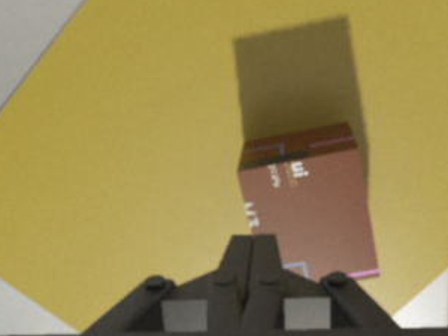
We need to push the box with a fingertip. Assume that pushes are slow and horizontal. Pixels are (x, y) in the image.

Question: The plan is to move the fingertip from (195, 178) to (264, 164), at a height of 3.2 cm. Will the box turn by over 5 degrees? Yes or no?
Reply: Yes
